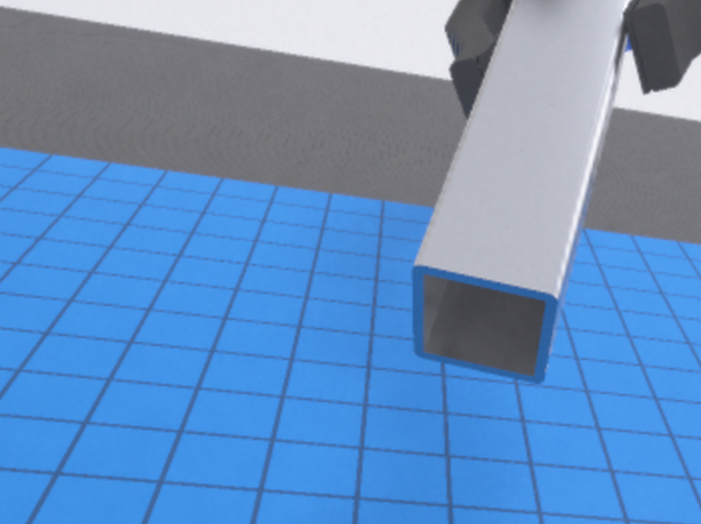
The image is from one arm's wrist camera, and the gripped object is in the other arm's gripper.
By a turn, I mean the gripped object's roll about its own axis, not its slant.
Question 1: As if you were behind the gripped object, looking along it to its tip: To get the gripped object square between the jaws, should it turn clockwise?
yes
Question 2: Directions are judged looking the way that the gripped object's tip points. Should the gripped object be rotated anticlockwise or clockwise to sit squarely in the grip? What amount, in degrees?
27° clockwise
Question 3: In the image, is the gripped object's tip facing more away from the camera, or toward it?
toward
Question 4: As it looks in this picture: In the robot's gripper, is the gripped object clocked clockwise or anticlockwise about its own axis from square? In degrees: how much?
27° clockwise
